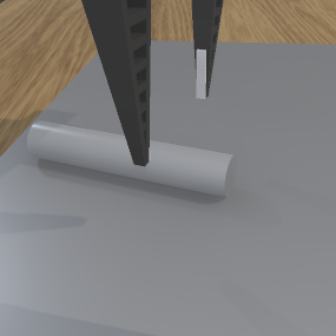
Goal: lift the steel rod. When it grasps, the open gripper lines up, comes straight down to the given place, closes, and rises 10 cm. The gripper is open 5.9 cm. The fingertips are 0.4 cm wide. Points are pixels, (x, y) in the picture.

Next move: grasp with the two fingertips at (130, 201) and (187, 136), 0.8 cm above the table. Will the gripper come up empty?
No
